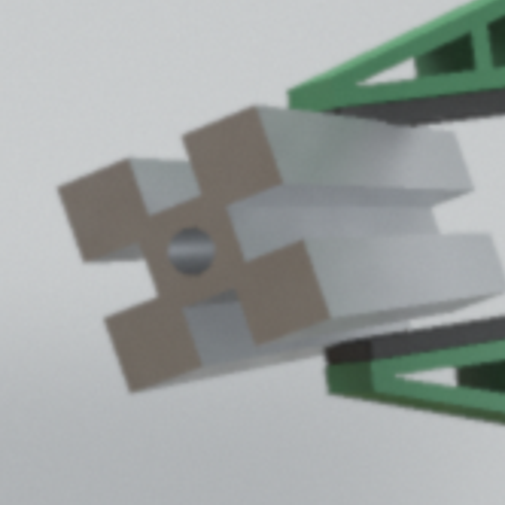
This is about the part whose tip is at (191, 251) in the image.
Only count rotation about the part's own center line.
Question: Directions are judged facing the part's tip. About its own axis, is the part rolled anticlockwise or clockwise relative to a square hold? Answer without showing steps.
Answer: Anticlockwise
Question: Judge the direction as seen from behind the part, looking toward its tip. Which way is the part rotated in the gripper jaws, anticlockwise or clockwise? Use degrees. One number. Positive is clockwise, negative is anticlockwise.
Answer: 12.3
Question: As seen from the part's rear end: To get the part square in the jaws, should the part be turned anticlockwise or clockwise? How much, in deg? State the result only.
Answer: 12.3° anticlockwise
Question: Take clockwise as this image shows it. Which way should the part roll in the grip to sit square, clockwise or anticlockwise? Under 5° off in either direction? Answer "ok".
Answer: Clockwise
